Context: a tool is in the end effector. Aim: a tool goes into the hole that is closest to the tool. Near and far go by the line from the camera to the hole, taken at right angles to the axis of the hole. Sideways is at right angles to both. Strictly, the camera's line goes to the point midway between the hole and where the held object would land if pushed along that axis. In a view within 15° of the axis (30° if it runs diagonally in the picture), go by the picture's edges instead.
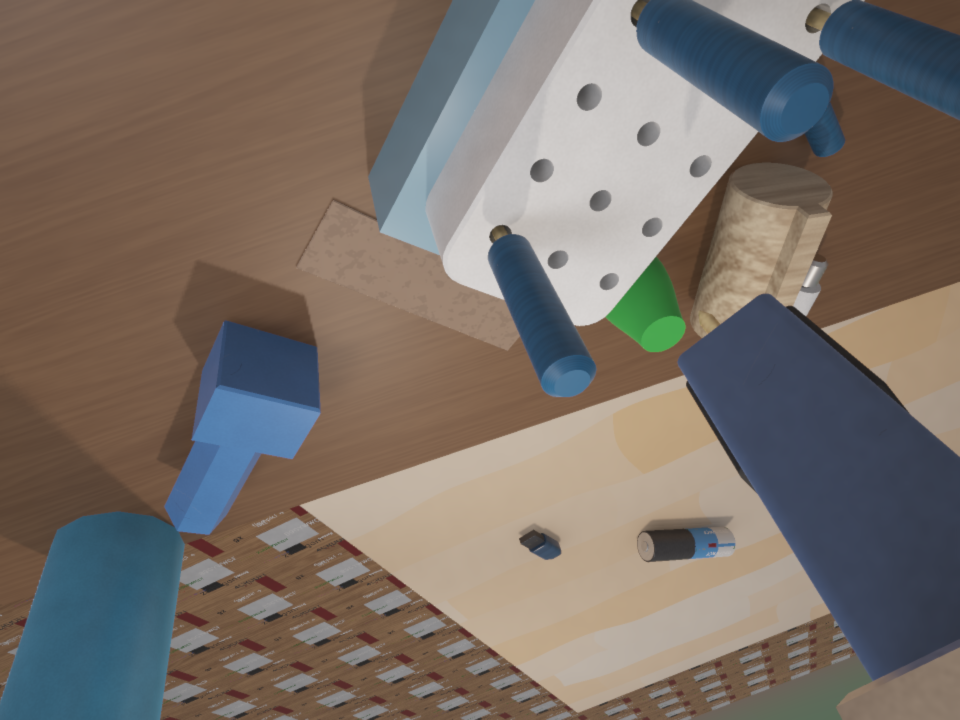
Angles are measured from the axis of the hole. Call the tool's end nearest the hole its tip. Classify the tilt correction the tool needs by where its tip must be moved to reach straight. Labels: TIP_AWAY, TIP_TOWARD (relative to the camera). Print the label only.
TIP_TOWARD

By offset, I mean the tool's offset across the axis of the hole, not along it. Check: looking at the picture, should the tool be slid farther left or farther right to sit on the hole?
Farther right

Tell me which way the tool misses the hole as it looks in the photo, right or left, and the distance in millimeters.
Left, 4.1 millimeters

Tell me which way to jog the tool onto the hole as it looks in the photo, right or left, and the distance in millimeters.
Right, 4.1 millimeters

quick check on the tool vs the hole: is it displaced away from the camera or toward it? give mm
away from the camera, 2.0 mm
